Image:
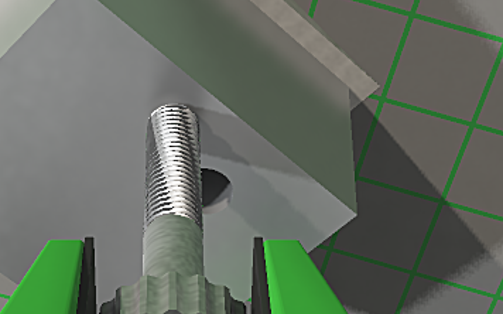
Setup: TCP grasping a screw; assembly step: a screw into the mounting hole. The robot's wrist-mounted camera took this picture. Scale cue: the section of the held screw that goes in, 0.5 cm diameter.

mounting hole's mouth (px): x=204, y=191
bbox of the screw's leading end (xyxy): [147, 103, 198, 148]
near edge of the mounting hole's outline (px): x=207, y=168
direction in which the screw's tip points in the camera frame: [0.00, -0.59, 0.81]
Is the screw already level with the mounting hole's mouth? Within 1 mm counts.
yes
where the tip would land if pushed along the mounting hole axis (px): x=173, y=123
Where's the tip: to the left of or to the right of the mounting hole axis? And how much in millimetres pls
left, 4 mm
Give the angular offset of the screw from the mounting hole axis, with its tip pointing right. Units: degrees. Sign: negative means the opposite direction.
-3.8
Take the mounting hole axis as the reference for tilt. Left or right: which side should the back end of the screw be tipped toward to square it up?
Left
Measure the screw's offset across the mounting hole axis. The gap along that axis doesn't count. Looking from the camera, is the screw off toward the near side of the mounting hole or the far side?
Near side
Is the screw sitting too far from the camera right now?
No
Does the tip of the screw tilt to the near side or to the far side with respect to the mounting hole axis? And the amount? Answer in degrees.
far side, 3.1°
